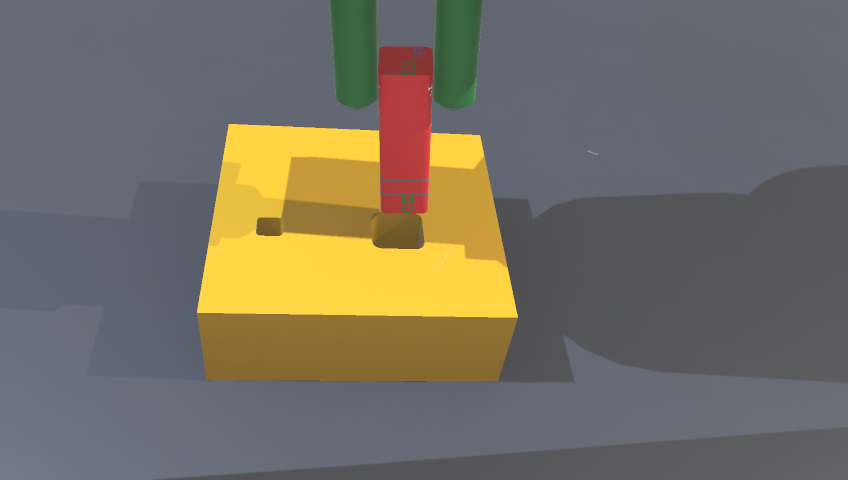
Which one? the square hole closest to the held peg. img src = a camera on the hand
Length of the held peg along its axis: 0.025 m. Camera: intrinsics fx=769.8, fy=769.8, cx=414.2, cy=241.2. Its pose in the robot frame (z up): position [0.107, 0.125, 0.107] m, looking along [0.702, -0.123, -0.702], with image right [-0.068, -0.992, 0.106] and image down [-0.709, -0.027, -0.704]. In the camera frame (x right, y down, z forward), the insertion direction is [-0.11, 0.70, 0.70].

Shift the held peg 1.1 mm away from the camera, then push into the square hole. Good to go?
No. That move goes the wrong way. Tilt the held peg's top 5 degrees right, pivoting on its leading end. Twist it 4 degrees counterclockwise, as seen from its top. Move the held peg 1.1 mm towards the camera. Then push it straight in.
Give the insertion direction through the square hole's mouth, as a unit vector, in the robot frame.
[0.00, 0.00, -1.00]
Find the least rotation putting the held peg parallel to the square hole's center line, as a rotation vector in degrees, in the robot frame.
[5, -1, 0]
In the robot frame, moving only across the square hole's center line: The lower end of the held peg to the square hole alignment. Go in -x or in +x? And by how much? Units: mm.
-x, 1.0 mm
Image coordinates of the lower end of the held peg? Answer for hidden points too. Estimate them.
[404, 197]
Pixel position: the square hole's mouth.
[397, 230]
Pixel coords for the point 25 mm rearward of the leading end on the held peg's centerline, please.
[405, 63]
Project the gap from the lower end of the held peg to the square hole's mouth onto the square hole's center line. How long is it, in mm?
6.5 mm
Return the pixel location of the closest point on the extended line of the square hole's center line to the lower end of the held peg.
[401, 201]
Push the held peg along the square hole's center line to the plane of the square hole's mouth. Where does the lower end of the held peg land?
[400, 226]
